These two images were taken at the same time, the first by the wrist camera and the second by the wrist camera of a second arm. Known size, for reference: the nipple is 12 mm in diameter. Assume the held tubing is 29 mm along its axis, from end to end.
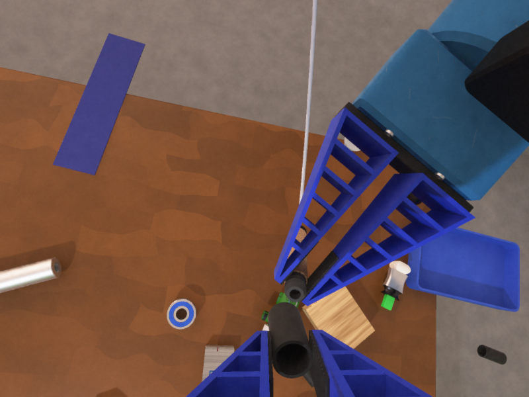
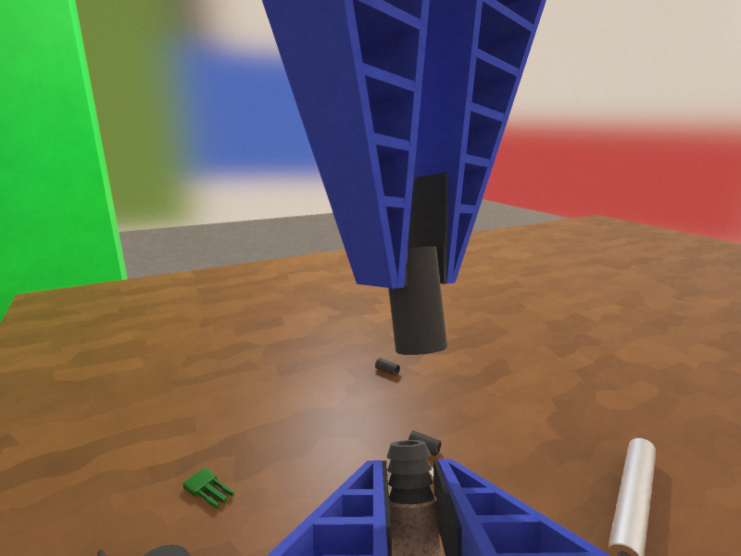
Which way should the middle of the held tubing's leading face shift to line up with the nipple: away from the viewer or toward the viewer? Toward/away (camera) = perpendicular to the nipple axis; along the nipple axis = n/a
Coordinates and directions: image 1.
away

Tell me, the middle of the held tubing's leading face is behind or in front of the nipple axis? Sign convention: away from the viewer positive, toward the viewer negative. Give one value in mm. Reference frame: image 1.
-4

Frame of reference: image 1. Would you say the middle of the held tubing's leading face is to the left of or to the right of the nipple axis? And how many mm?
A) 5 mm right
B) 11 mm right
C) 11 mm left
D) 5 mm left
D

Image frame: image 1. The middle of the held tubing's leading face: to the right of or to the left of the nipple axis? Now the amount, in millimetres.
5 mm left

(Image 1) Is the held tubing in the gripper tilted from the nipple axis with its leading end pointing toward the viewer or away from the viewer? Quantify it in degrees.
7 degrees away

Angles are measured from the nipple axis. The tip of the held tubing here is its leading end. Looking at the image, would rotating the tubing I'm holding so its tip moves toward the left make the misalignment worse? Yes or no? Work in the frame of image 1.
Yes

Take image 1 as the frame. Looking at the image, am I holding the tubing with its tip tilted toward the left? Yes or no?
Yes
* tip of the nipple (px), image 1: (295, 294)
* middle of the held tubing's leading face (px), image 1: (284, 317)
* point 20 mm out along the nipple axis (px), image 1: (293, 318)
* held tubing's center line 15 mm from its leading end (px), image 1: (288, 336)
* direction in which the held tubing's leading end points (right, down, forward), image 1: [-0.04, -0.14, 0.99]
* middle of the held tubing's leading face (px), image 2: (421, 349)
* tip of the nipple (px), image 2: (407, 443)
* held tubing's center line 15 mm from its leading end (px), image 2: (415, 297)
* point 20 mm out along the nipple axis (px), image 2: (402, 368)
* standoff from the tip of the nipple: 25 mm
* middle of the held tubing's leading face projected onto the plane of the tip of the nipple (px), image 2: (428, 442)
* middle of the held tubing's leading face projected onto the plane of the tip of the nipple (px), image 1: (287, 287)
